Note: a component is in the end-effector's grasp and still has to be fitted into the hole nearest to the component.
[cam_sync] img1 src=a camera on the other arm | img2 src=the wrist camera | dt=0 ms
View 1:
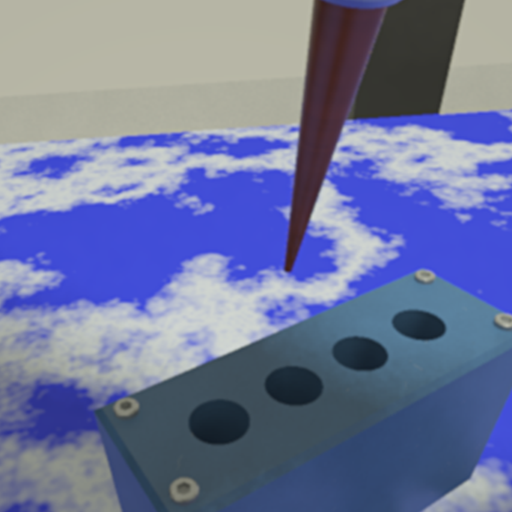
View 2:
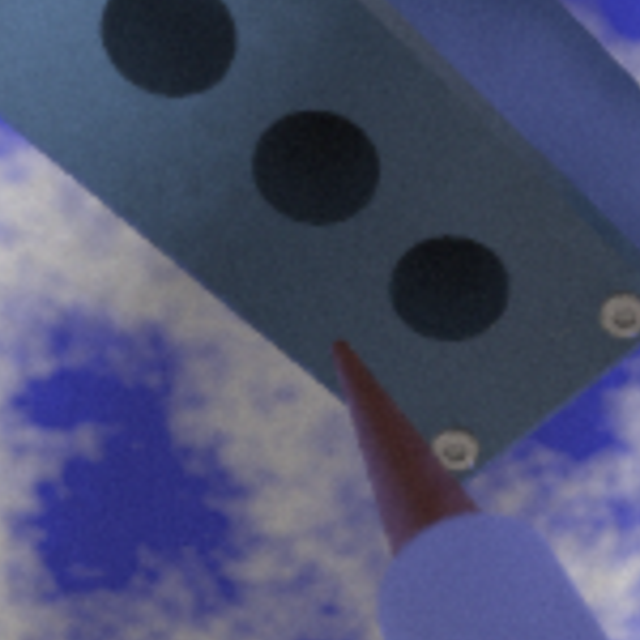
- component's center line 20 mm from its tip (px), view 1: (311, 168)
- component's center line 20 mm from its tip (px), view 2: (391, 447)
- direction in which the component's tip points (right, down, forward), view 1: [-0.04, 0.54, 0.84]
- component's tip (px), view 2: (339, 348)
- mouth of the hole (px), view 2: (316, 168)
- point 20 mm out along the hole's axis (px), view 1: (300, 307)
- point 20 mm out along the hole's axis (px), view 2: (304, 267)
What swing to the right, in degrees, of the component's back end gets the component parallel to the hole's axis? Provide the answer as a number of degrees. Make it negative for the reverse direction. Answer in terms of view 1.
-7.1
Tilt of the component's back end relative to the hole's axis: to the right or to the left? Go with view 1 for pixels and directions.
right
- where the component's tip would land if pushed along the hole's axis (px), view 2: (352, 191)
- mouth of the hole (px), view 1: (293, 385)
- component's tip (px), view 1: (287, 269)
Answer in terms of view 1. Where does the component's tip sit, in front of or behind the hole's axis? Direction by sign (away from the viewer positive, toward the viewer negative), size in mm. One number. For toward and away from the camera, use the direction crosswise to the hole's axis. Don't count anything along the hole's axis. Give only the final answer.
-3.3
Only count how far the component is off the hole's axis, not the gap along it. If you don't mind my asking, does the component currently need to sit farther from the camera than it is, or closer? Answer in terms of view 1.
farther
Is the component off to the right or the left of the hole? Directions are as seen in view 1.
It's off to the left.
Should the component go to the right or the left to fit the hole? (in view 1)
It should go to the right.
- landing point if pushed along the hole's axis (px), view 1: (280, 394)
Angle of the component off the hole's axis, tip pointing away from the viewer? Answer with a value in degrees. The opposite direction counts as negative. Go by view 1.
14.5
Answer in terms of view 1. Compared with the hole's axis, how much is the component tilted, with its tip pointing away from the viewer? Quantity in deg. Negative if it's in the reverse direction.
14.5
